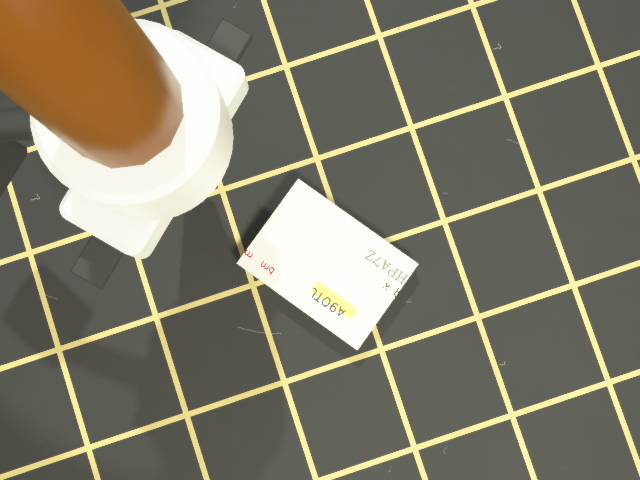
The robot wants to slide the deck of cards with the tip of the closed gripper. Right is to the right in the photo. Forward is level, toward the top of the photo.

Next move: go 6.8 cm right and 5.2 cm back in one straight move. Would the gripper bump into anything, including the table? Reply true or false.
true
